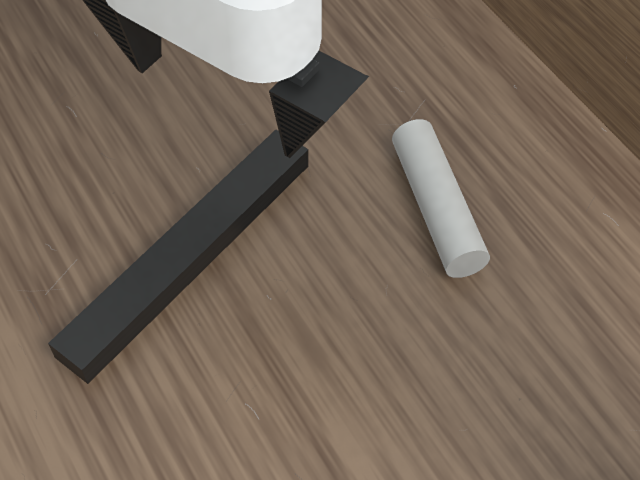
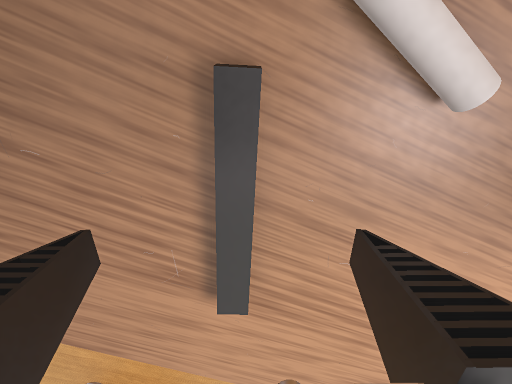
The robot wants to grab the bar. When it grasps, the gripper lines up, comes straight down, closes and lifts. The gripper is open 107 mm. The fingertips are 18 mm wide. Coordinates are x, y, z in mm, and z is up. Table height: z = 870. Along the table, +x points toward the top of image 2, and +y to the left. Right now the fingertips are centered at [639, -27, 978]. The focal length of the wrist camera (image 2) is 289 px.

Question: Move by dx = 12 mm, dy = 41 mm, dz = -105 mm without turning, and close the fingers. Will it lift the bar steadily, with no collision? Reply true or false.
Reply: false

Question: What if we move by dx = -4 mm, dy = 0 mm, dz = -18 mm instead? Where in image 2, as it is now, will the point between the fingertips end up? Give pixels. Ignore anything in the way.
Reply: [228, 229]

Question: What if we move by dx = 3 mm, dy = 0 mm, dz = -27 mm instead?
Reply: [229, 207]

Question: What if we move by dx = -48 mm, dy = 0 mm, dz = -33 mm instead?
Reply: [233, 276]

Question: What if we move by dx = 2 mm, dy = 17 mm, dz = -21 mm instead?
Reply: [192, 216]

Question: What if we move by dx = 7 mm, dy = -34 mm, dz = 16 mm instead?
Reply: [317, 258]

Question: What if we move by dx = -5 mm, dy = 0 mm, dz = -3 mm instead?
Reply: [226, 251]

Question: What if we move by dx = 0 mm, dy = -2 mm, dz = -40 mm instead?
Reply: [234, 199]

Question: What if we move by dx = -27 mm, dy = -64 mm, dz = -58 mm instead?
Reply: [334, 222]
